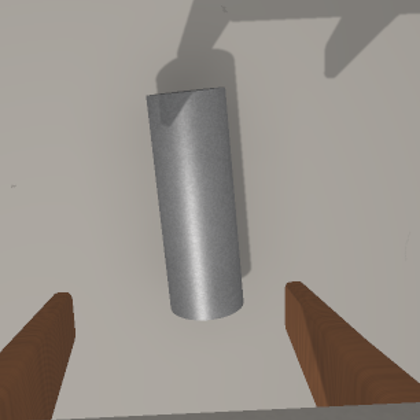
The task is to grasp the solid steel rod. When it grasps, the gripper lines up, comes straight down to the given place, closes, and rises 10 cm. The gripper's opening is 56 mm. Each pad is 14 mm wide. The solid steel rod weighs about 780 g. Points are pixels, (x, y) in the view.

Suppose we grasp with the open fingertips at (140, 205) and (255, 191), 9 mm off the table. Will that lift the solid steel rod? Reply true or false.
true
